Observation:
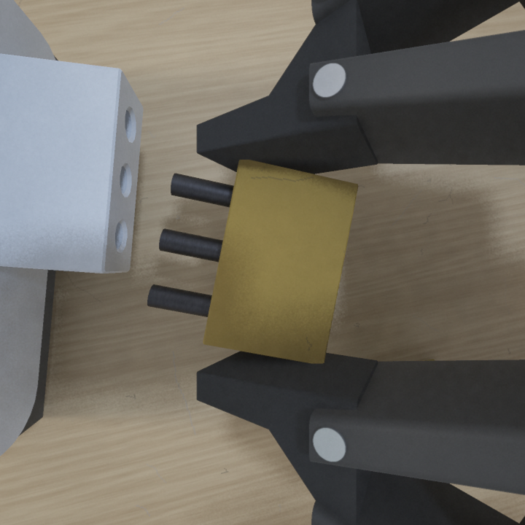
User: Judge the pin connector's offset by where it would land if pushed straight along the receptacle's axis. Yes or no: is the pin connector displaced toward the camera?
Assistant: Yes

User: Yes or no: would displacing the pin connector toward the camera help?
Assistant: No

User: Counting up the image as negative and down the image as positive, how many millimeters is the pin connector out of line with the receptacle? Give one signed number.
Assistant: +11.8 mm

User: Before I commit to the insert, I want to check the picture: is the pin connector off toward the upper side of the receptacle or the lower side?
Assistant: It's off toward the lower side in the picture.

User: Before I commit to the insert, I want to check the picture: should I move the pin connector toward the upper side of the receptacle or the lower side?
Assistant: Move it toward the upper side in the picture.

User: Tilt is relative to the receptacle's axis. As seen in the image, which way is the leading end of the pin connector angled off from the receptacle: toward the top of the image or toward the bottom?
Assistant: top
